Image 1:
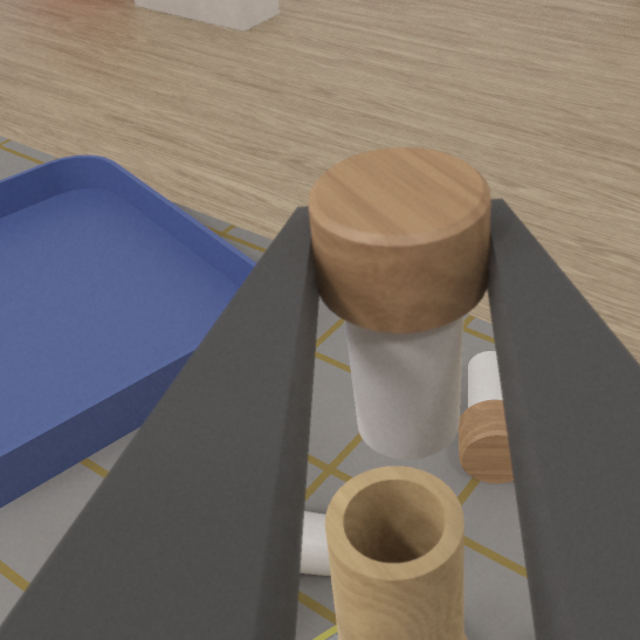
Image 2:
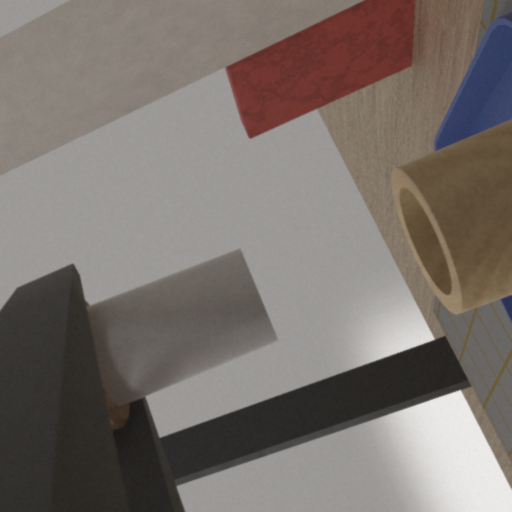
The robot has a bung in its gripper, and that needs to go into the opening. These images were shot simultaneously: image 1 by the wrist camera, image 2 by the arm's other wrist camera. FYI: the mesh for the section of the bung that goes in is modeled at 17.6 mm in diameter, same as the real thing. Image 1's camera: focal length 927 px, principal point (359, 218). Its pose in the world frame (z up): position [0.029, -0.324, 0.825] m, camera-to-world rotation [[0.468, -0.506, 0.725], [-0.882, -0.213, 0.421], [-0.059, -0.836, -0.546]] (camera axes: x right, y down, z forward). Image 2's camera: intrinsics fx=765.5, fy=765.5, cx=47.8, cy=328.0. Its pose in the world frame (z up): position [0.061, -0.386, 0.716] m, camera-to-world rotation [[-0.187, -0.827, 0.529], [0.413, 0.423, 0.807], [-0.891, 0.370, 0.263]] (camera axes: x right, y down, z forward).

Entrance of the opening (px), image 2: (424, 241)
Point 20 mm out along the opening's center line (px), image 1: (389, 439)
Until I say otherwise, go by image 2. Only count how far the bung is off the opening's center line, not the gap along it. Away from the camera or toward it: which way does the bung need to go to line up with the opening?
away
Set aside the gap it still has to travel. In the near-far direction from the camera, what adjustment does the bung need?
Move it farther from the camera.
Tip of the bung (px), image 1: (408, 420)
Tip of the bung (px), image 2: (259, 294)
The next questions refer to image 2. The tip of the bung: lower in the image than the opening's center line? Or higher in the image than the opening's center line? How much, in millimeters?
Higher, 2 mm
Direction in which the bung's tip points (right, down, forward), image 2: [0.89, -0.37, -0.26]
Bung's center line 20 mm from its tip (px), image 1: (404, 324)
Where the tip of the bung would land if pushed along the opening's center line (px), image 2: (424, 229)
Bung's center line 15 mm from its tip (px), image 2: (172, 329)
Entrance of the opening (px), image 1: (394, 519)
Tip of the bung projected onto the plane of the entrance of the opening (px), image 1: (412, 527)
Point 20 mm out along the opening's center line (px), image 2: (299, 290)
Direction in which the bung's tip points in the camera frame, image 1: [0.06, 0.84, 0.55]
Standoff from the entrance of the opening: 26 mm
